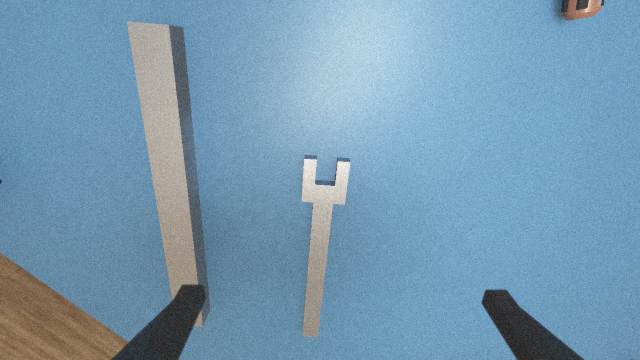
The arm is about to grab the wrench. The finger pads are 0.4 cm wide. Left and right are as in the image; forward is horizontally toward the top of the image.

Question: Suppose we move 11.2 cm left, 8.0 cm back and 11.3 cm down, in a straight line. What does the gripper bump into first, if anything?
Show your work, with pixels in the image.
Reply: Path of the gripper's tip: (344, 293) to (190, 263)
Height above the table: 13.5 cm to 2.2 cm
Nothing is in the way.
Answer: Nothing
